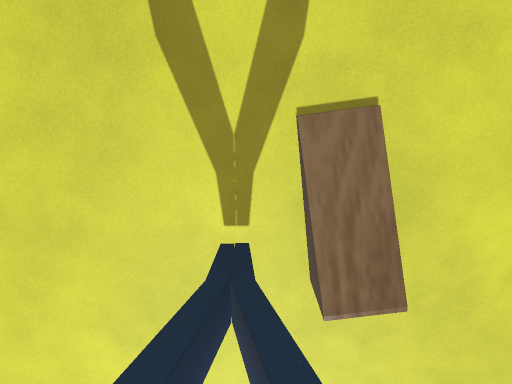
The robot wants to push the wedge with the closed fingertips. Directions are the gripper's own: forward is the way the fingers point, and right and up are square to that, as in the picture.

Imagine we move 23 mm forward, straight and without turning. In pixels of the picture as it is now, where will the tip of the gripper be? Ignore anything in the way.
[238, 233]

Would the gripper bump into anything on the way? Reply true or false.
true
